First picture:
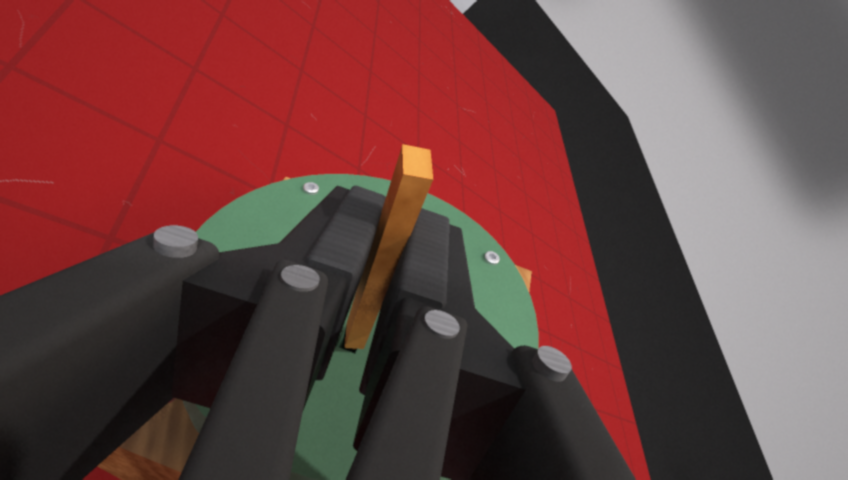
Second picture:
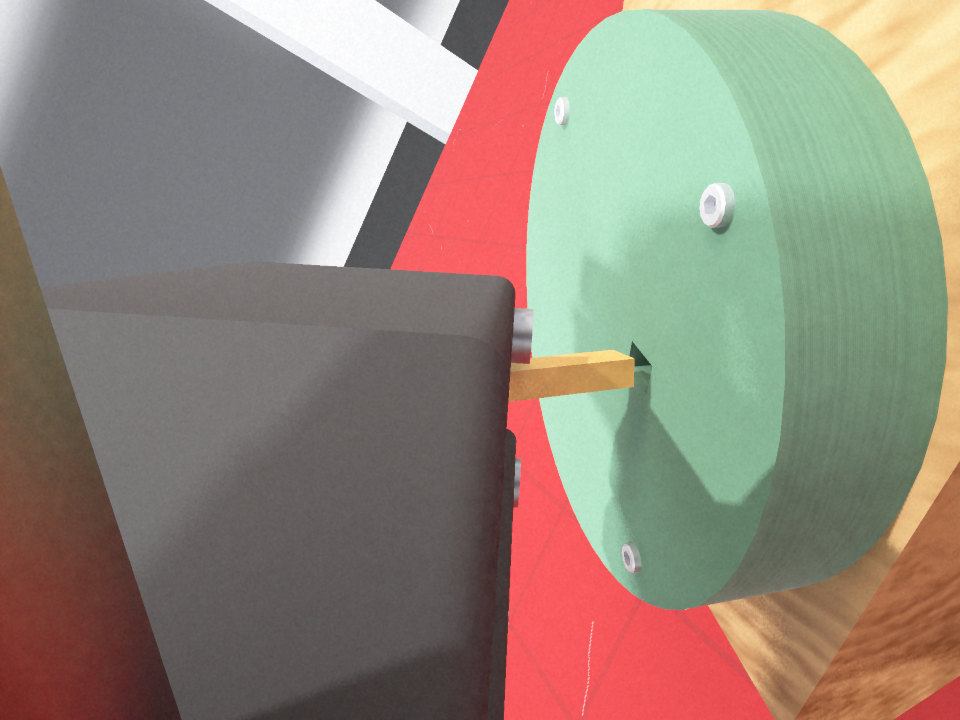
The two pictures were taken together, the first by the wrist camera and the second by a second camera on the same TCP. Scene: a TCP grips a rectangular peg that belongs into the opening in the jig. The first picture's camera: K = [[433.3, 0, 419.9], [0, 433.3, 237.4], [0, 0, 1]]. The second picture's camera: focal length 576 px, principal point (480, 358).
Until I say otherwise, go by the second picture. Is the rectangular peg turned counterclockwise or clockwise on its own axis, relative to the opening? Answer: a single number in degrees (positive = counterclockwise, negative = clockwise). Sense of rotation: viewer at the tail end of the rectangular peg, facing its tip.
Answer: 20
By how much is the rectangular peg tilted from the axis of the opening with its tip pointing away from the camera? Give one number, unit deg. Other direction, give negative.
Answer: 5
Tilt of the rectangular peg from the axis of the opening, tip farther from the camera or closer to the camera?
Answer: Farther
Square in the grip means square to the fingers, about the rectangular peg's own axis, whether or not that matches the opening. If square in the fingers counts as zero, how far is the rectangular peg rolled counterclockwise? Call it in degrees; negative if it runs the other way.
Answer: 14
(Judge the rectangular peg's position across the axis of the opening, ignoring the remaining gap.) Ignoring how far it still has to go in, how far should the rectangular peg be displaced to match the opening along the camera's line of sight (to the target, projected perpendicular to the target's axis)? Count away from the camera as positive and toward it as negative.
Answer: +1.7 mm
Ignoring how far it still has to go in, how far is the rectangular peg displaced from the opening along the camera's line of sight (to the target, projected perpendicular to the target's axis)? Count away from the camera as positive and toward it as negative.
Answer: -1.7 mm
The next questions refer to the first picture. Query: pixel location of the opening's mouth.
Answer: (351, 337)
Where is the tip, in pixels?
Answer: (355, 335)
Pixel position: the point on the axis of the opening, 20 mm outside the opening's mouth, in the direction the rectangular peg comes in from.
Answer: (362, 291)
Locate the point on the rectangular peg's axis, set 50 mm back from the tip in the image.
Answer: (403, 200)
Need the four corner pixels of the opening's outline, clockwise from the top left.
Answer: (347, 322), (366, 329), (355, 353), (334, 345)
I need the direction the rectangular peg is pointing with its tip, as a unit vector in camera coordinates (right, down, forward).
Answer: [-0.28, 0.63, 0.73]
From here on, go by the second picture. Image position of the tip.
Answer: (623, 367)
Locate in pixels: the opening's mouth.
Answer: (639, 366)
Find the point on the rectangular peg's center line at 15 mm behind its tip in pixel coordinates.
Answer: (538, 377)
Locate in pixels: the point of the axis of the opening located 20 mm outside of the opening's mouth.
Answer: (524, 379)
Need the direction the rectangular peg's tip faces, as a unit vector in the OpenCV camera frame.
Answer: [0.96, -0.09, 0.26]
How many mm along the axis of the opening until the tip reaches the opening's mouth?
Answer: 3.6 mm
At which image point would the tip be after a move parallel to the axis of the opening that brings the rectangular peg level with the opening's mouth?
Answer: (643, 365)
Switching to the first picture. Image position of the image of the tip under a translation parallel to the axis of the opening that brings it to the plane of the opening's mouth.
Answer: (353, 343)
